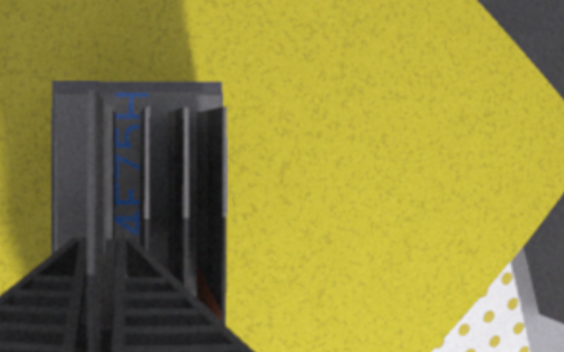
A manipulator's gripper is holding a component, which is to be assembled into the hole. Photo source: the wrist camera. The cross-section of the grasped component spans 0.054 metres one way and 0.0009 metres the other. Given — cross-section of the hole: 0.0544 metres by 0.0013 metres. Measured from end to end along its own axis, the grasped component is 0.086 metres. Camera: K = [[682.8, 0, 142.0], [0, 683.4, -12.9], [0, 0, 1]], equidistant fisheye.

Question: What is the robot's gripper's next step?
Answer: It's lined up and straight, so push it straight in.
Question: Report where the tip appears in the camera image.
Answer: (110, 217)
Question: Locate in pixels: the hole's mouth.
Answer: (112, 208)
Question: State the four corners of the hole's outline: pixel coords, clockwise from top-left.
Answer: (110, 115), (115, 115), (114, 298), (110, 298)
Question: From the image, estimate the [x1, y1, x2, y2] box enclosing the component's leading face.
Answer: [109, 115, 113, 316]
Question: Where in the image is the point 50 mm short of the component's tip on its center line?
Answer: (102, 254)
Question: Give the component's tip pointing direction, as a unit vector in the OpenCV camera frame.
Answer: [-0.02, 0.21, 0.98]
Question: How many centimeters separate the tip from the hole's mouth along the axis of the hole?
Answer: Hard to tell when looking along the axis: about 1.70 to 3.70 cm. A look from the side would settle it.
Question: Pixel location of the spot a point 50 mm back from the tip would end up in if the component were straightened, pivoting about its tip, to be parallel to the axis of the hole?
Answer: (103, 255)
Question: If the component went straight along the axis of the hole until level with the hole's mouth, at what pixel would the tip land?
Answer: (112, 207)
